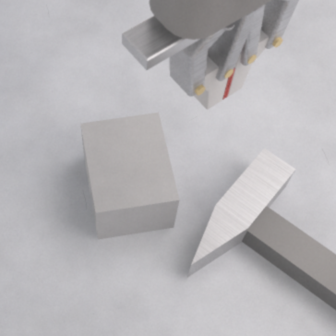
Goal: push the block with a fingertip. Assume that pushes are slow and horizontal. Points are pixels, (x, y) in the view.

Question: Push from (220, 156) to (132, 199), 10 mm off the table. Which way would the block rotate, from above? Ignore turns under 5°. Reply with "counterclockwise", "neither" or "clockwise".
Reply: clockwise
